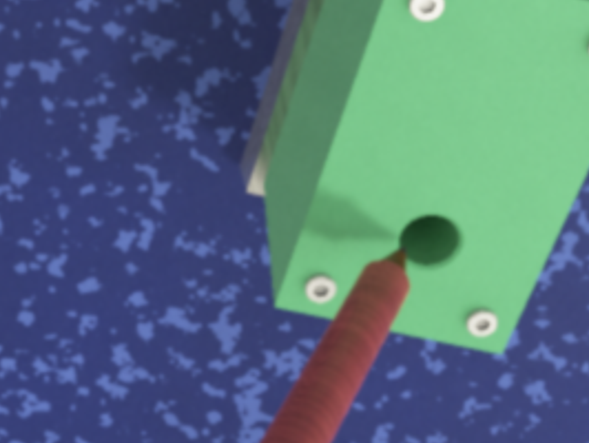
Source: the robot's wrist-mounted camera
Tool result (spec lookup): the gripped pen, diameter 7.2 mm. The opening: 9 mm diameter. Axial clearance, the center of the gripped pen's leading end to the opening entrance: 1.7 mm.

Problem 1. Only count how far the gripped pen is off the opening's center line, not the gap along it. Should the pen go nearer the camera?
No
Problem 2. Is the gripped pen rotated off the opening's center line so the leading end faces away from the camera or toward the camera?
away
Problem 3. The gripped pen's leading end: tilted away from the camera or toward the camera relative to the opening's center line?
away
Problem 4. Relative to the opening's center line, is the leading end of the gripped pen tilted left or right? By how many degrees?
right, 23 degrees
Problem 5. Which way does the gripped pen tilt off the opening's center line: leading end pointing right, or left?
right
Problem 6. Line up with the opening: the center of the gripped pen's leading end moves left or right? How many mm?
right, 4 mm
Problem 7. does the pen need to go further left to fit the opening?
no
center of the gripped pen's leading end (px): (403, 248)
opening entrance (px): (429, 242)
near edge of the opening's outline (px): (423, 217)
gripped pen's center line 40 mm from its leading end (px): (311, 414)
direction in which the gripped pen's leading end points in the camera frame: [0.41, -0.43, 0.80]
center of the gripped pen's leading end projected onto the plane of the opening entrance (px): (402, 241)
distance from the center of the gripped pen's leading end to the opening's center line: 4 mm
